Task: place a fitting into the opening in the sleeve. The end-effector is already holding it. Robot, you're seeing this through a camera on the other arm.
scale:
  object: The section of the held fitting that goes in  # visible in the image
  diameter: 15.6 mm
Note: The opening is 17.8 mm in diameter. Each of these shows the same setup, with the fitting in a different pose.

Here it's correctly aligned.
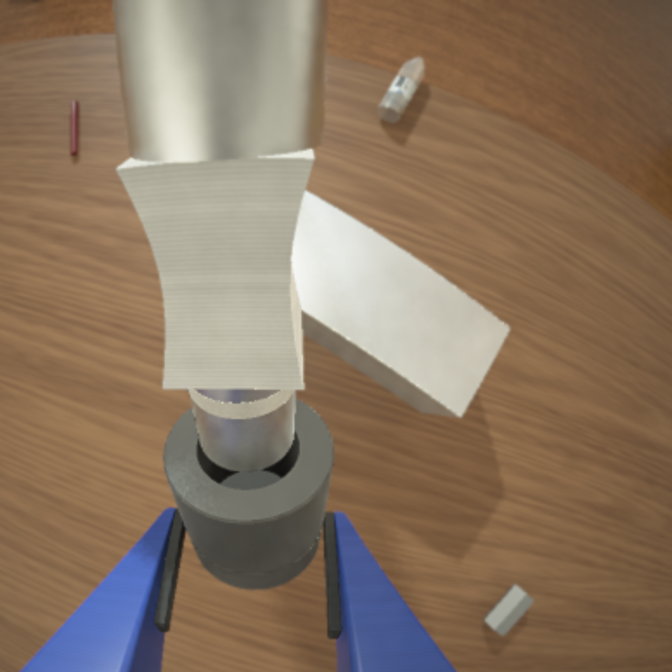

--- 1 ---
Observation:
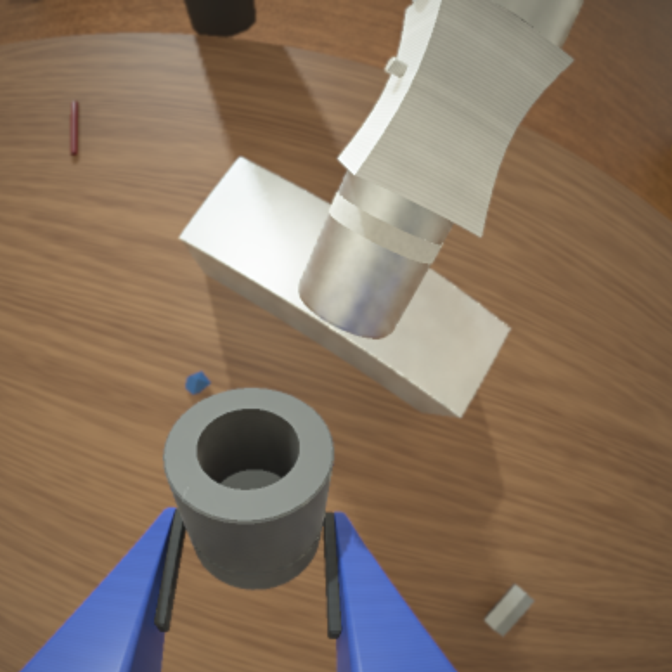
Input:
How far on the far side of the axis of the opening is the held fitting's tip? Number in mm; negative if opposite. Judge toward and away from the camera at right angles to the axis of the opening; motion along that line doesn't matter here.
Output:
8.1

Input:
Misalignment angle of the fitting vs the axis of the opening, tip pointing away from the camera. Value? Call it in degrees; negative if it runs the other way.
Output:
-7.0
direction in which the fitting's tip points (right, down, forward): [-0.34, 0.71, 0.62]

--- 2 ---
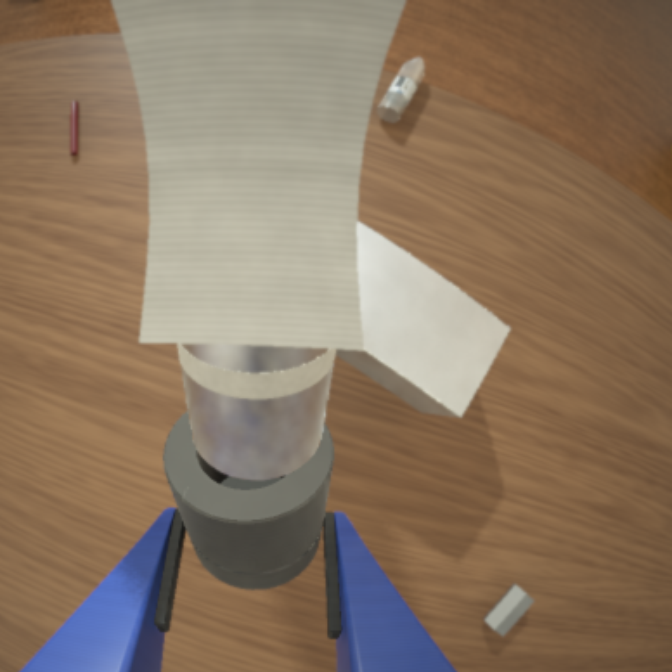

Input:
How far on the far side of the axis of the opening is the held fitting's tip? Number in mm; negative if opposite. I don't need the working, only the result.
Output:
-12.1

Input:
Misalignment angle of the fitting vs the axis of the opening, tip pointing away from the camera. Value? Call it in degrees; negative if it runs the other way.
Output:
-1.3
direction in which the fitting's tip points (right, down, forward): [-0.04, 0.69, 0.72]

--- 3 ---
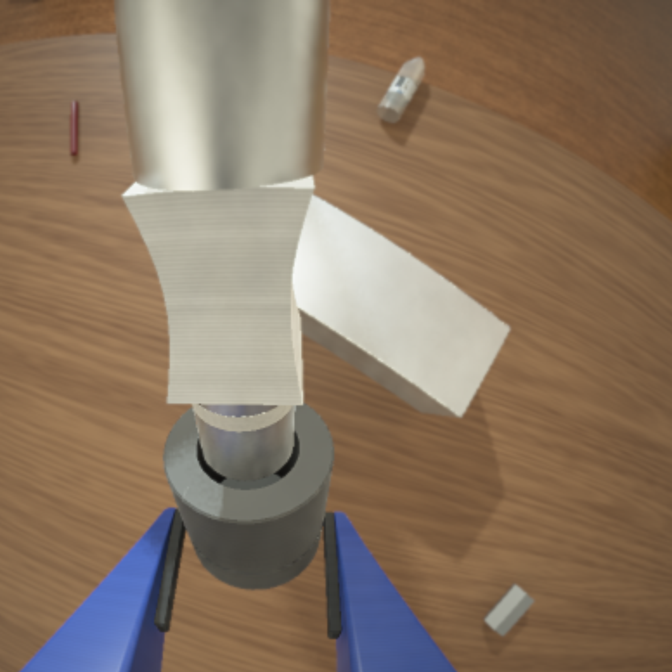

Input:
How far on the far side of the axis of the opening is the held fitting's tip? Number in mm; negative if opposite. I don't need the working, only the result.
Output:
0.1

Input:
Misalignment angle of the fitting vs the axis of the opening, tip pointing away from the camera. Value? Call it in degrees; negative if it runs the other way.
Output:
0.1
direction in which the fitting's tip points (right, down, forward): [-0.01, 0.67, 0.74]

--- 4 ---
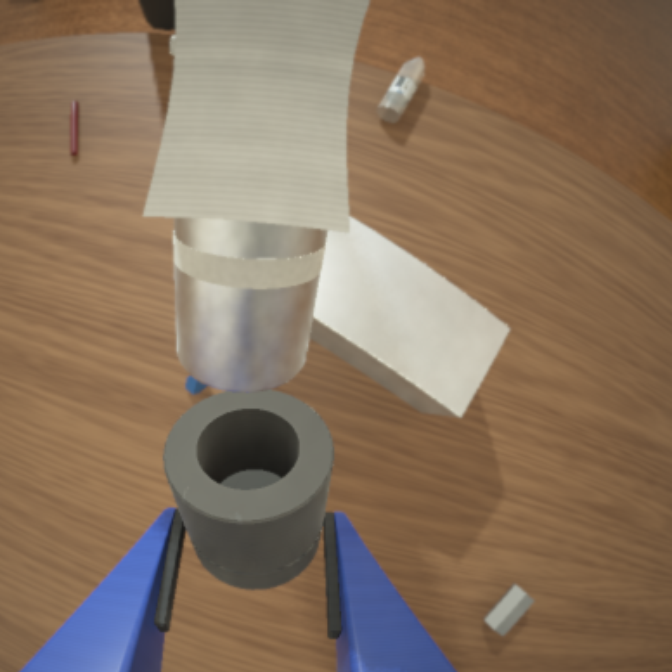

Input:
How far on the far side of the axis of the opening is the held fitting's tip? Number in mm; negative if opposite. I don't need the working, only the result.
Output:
-5.0

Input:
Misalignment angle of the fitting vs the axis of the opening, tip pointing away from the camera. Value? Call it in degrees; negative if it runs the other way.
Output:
-3.6
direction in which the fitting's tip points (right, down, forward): [-0.11, 0.73, 0.68]

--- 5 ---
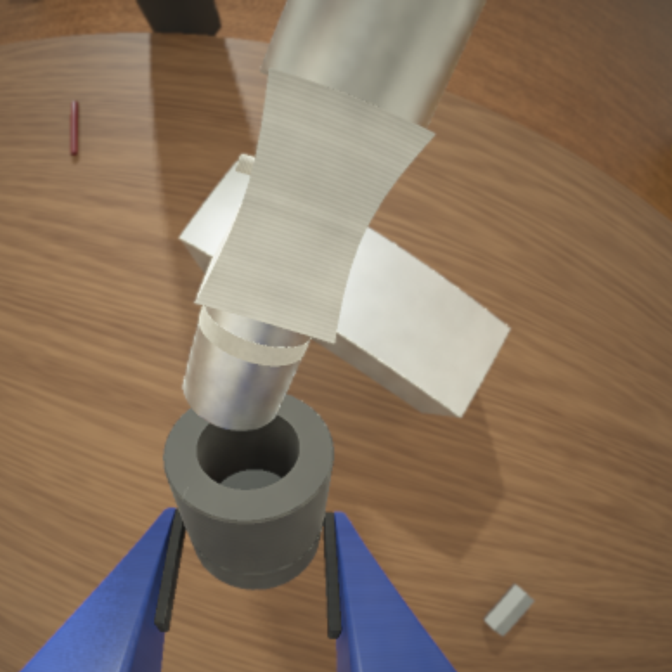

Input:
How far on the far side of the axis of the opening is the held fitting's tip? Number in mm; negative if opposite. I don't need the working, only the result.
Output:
2.5

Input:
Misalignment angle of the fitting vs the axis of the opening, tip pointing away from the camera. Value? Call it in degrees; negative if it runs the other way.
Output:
-2.7
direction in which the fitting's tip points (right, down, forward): [-0.33, 0.70, 0.63]

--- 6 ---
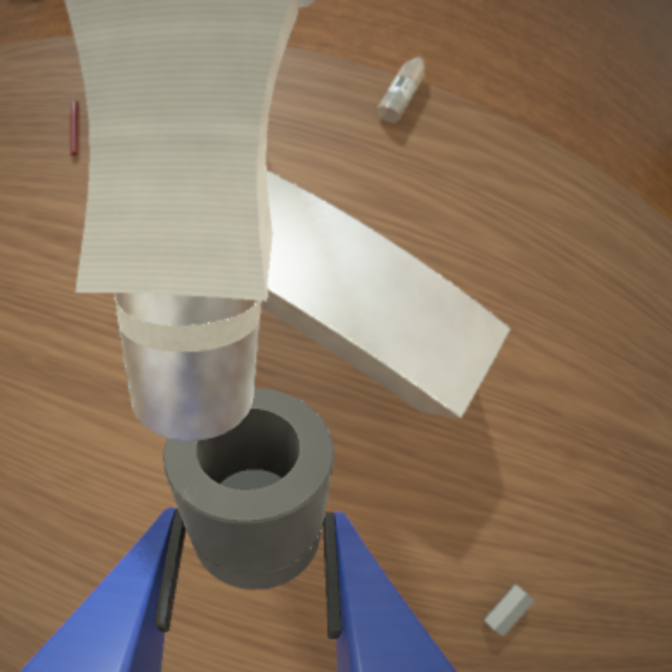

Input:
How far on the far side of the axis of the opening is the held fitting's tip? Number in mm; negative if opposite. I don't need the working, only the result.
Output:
-6.1

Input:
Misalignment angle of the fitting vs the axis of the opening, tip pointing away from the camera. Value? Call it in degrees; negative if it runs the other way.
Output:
-3.5
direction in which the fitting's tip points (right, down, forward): [-0.10, 0.73, 0.68]

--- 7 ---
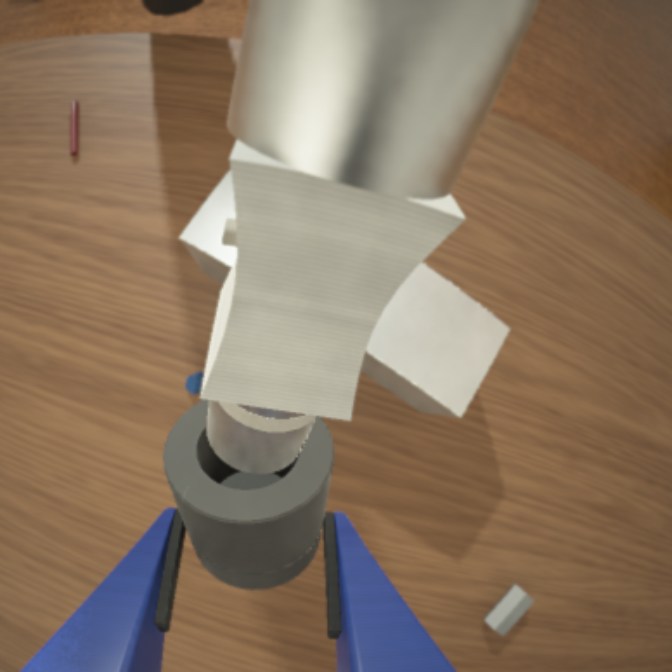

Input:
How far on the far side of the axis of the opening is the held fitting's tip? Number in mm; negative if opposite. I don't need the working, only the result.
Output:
-1.6

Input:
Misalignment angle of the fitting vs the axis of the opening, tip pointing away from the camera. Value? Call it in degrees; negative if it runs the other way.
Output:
9.5
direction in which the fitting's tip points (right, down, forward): [-0.20, 0.55, 0.81]
